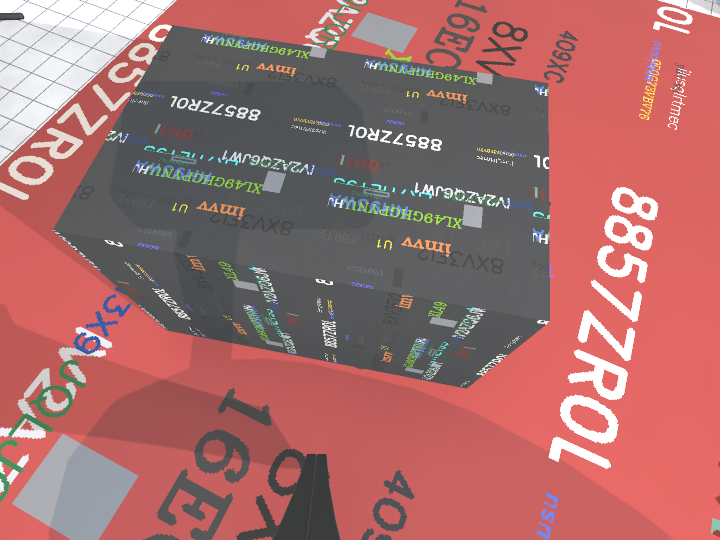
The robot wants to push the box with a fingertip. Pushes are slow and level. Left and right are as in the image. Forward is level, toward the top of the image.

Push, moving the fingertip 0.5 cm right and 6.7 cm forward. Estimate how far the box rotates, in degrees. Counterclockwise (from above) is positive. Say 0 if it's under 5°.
0
